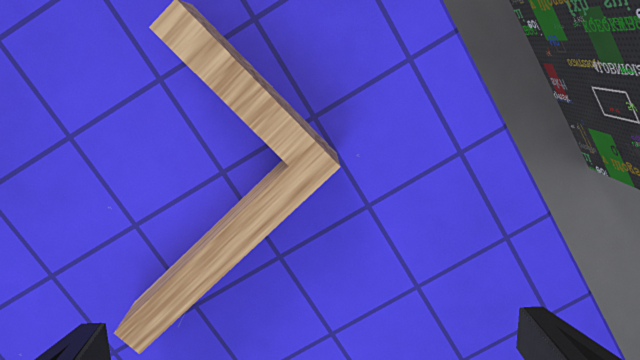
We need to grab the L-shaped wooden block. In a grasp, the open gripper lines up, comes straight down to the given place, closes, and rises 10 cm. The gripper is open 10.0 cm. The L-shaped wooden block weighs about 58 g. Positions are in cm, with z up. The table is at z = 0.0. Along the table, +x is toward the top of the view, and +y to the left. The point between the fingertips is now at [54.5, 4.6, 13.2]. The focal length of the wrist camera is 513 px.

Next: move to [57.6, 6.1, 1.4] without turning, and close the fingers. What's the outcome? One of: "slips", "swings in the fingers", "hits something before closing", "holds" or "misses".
holds
